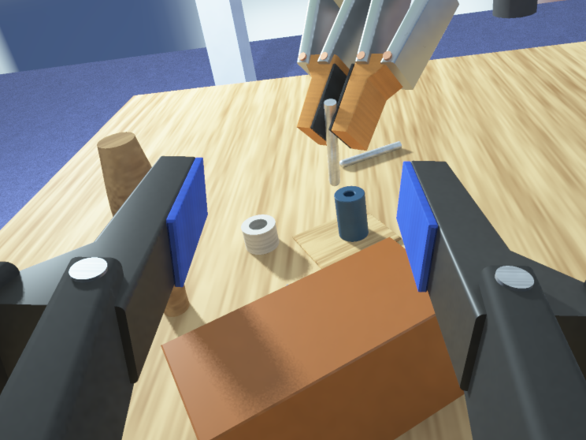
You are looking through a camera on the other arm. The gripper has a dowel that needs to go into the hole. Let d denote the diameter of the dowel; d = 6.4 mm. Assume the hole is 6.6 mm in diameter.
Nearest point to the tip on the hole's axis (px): (347, 173)
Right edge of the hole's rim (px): (354, 192)
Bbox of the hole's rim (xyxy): [344, 190, 354, 196]
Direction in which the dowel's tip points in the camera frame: [0.09, 0.74, 0.66]
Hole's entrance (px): (349, 193)

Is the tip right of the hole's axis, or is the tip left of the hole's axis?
Left

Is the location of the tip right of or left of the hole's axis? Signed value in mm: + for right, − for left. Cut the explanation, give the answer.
-7.9

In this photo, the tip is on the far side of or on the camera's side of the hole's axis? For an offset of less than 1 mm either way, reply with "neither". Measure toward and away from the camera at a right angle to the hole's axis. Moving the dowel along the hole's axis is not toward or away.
Camera's side

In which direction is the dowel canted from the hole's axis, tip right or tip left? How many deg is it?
3° left

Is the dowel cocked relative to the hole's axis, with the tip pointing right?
No
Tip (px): (334, 184)
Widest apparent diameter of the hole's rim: 11 px
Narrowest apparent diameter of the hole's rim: 6 px
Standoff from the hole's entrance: 13.8 mm
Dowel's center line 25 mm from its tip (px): (332, 150)

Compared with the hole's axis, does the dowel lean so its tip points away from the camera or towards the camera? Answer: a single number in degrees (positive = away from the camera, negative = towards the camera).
+12
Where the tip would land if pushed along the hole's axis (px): (337, 204)
